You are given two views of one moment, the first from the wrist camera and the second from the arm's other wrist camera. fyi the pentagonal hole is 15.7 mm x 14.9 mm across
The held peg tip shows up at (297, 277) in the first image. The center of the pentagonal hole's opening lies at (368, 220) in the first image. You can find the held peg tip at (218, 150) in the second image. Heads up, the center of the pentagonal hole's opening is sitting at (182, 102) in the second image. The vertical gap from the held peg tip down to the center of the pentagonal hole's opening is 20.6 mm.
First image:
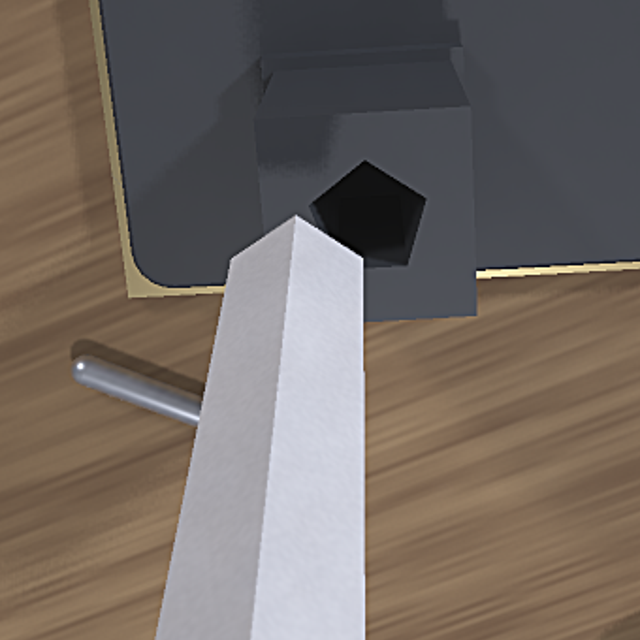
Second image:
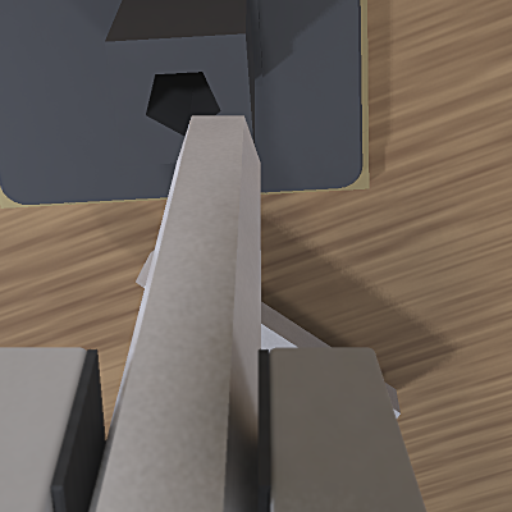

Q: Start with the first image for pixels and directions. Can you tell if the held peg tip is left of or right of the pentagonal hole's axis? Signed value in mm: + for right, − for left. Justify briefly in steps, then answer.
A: Tip at (297, 277), pentagonal hole at (368, 220)
Gap along the axis ≈ 20.6 mm
Pushed straight in, it lands at (305, 227)
Its miss has a component of 62.1 px left
Scale that way ≈ 7.51 px/mm
Offset = 62.1 / 7.51 = 8.3 mm
Answer: -8.3
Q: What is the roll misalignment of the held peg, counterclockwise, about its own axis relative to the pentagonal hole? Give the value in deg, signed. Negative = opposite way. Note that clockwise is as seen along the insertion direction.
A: -4
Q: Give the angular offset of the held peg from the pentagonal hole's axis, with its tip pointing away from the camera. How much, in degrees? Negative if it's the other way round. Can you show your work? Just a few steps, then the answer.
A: Tip at (297, 277)
50 mm back along its center line: (270, 570)
If it were straight, that would be at (265, 482)
The difference has a component of 91.4 px farther from the camera
At about 10.97 px/mm, that's 91.4 / 10.97 = 8.3 mm
Its tail end leans asin(8.3 / 50) = 10° that way, so its tip points closer to the camera
Answer: -10
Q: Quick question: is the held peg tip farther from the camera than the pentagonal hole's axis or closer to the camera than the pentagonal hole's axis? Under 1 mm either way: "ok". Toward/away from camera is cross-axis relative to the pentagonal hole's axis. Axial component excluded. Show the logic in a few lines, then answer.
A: The first image: tip at (297, 277), pentagonal hole at (368, 220)
The second image: tip at (218, 150), pentagonal hole at (182, 102)
Let g be the gap along the axis, d the offset away from the first image's camera, and s the offset to the right in the first image
s ≈ -8.3 mm
In the first image it looks 6.6 mm out along the axis: 0.28 g + 0.96 d + 0.09 s = 6.6
In the second image it looks 7.5 mm out along the axis: 0.47 g - 0.88 d + 0.1 s = 7.5
Solving: g = 20.7 mm, d = 1.6 mm
Answer: Farther
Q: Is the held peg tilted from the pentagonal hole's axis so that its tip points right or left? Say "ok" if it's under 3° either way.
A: ok
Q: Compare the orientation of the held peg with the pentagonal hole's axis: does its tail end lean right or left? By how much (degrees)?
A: 1° right
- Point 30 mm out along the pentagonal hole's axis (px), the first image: (369, 296)
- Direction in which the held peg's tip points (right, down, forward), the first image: [0.00, -0.49, 0.87]
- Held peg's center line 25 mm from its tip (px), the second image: (210, 209)
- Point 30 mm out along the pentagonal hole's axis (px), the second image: (167, 183)
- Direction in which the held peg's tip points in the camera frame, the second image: [0.00, -0.24, 0.97]
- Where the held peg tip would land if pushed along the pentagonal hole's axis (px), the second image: (222, 98)
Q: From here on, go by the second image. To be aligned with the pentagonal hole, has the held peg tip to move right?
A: No
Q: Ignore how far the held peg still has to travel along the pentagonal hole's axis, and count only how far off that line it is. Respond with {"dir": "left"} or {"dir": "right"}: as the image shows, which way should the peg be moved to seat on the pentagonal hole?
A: {"dir": "left"}
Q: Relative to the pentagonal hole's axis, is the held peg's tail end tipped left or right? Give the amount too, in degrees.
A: 2° left
